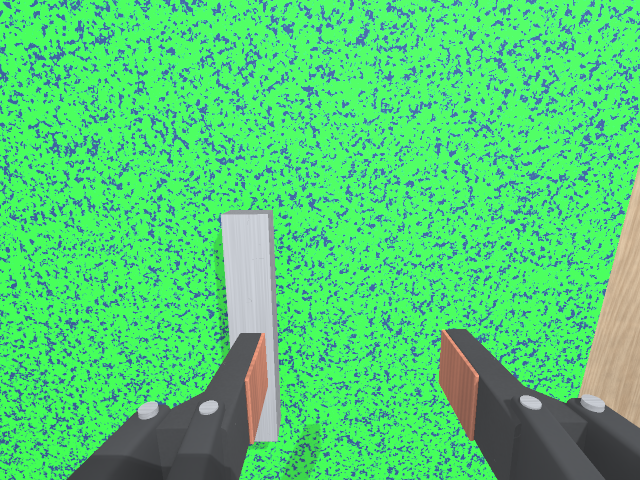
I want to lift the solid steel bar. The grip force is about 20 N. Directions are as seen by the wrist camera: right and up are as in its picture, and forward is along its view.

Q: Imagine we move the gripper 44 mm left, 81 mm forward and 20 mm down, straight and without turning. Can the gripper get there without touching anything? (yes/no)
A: yes

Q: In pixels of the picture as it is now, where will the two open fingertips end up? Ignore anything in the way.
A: (216, 345) and (322, 343)
